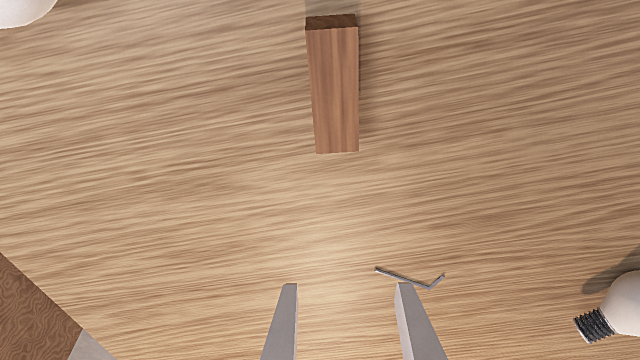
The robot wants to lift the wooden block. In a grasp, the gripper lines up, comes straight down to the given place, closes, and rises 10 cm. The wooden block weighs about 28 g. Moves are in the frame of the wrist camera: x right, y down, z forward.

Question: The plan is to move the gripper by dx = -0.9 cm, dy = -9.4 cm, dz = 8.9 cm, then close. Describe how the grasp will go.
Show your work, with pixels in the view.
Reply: Open fingertips: (291, 86) and (351, 86)
Their height above the table: 1.2 cm
Way in: a finger hits the wooden block at (353, 85).
Answer: A finger hits the wooden block on the way in.
